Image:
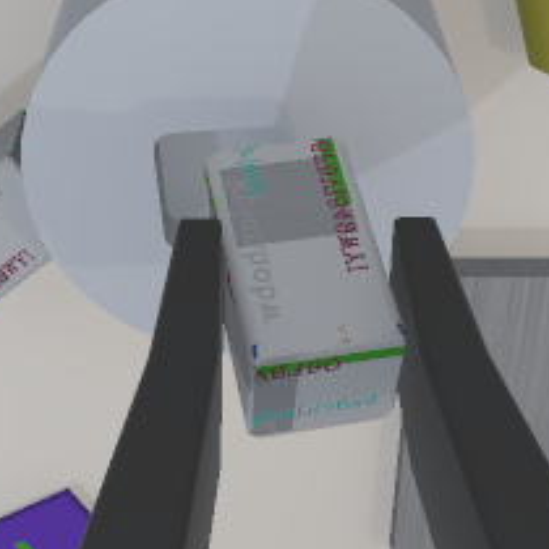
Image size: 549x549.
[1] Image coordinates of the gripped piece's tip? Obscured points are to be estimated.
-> (272, 188)
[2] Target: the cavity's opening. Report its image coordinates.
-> (227, 190)
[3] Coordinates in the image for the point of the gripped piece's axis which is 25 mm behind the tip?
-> (316, 353)
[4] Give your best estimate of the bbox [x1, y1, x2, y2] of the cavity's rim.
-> [151, 125, 298, 251]
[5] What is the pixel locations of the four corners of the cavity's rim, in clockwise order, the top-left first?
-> (151, 134), (291, 125), (298, 243), (166, 251)
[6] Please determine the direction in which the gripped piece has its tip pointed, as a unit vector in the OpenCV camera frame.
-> [-0.21, -0.76, 0.62]
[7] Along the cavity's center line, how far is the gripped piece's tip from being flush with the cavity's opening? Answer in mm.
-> 8 mm
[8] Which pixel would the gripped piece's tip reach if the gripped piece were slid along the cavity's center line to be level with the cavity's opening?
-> (271, 157)
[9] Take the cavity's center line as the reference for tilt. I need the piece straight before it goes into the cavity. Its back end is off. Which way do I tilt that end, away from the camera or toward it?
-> Toward the camera.
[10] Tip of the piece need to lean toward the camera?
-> No
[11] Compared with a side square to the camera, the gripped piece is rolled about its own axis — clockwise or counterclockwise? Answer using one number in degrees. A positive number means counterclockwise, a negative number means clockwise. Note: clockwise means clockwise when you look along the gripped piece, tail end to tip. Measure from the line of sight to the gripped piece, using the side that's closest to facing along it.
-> -12.4
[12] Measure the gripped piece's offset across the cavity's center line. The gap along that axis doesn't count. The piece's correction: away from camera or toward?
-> Away from the camera.
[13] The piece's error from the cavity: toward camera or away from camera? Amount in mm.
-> Toward camera, 5 mm.
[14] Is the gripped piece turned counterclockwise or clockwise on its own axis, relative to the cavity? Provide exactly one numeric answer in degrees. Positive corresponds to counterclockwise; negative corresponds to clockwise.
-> -4.1
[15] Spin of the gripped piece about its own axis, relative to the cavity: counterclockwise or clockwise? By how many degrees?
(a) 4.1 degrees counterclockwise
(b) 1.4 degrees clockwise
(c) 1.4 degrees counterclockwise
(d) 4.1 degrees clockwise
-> d
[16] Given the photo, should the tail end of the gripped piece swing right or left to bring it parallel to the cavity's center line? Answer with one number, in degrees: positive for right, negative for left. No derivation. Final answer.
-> -10.1
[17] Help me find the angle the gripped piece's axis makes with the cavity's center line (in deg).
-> 21.4 degrees
